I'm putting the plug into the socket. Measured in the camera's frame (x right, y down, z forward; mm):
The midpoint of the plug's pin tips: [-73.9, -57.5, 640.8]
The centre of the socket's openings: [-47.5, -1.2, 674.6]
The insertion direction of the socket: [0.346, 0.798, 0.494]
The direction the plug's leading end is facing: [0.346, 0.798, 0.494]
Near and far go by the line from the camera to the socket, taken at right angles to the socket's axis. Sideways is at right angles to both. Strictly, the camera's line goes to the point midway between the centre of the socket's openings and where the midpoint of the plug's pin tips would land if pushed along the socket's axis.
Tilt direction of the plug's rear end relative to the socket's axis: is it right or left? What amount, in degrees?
0°

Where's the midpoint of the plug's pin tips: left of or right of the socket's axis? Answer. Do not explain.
Left

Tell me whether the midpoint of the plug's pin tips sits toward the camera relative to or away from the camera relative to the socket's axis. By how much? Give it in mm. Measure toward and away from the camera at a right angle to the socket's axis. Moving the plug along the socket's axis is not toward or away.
Away, 1.4 mm
